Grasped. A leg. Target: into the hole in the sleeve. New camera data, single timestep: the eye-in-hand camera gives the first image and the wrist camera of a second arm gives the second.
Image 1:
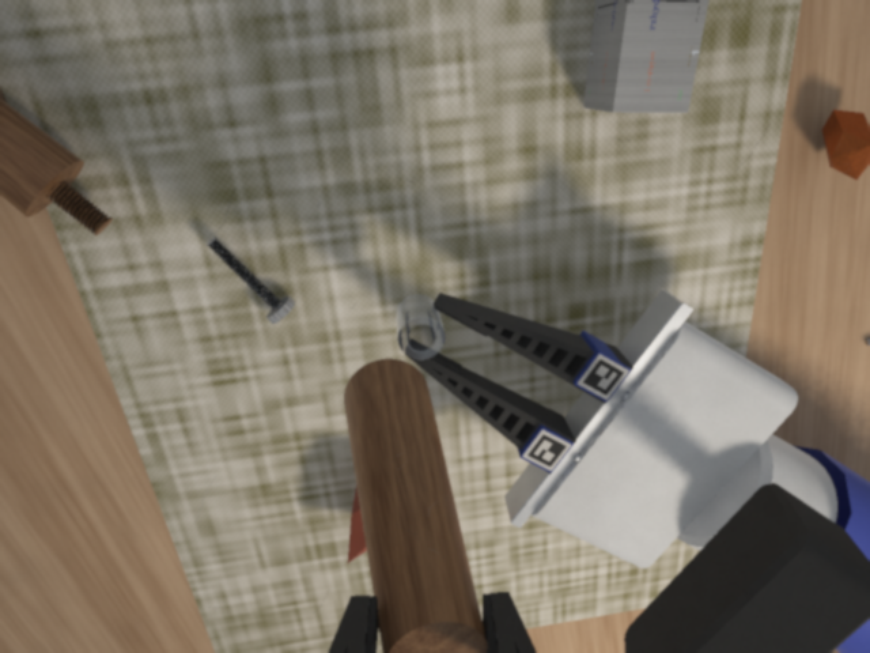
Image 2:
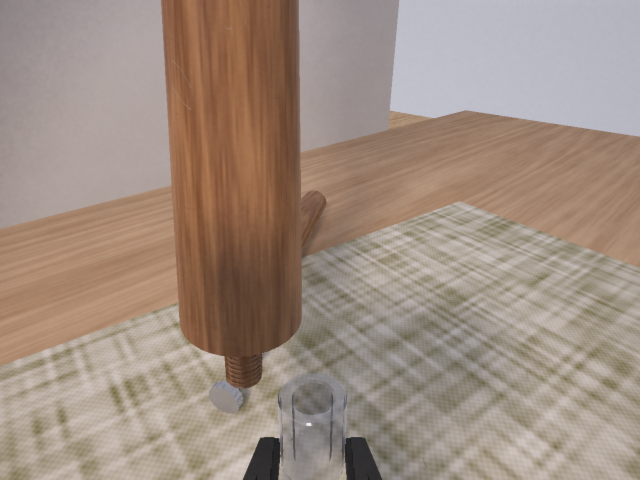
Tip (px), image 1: x=381, y=370
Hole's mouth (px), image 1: x=421, y=338
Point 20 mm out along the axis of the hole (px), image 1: x=425, y=362
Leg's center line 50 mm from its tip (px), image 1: x=395, y=443
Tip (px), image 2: x=244, y=375
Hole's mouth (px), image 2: x=312, y=396
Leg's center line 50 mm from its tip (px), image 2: x=238, y=207
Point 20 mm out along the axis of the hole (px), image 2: x=312, y=333
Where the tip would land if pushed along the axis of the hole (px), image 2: x=244, y=376
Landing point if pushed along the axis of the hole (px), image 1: x=381, y=369
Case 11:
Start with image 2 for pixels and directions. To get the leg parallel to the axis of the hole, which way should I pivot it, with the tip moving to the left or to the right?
Right
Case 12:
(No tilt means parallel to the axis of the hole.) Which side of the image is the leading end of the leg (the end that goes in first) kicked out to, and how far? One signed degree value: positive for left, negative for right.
3°
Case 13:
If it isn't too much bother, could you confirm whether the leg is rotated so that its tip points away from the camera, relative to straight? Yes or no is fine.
Yes
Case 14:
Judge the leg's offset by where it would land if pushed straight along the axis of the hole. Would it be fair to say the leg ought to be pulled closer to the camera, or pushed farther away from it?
pulled
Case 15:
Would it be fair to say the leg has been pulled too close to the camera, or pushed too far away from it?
pushed
